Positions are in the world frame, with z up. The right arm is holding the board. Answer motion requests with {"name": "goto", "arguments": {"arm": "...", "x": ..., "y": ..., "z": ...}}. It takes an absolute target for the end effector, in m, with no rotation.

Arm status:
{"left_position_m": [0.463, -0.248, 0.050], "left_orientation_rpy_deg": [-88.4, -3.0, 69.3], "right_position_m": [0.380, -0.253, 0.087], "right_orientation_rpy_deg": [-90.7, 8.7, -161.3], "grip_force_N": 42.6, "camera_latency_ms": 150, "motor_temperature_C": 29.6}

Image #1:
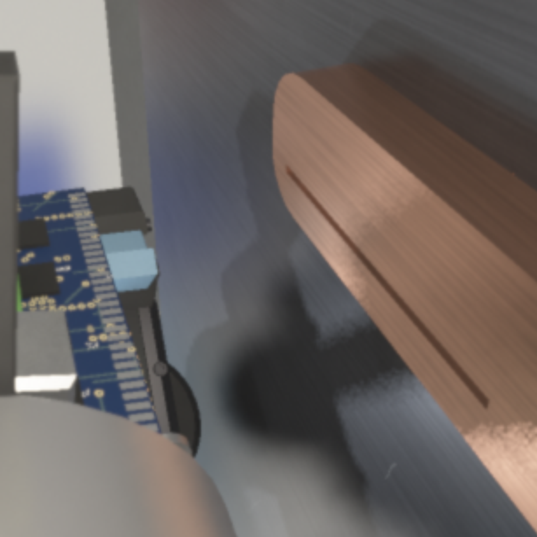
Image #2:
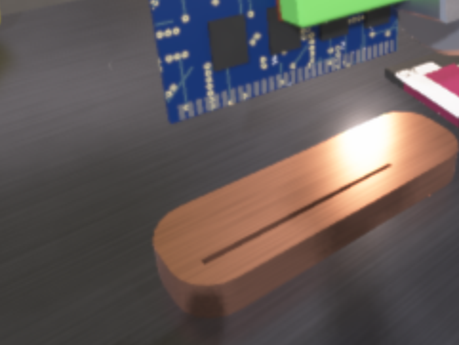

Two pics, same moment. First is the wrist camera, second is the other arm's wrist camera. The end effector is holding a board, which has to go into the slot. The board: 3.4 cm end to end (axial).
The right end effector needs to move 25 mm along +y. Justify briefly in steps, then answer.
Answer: Now at [0.380, -0.253, 0.087]
Move by [0.000, 0.025, 0.000]
x: 0.380 + 0.000 = 0.380
y: -0.253 + 0.025 = -0.228
z: 0.087 + 0.000 = 0.087
Answer: {"name": "goto", "arguments": {"arm": "right", "x": 0.380, "y": -0.228, "z": 0.087}}
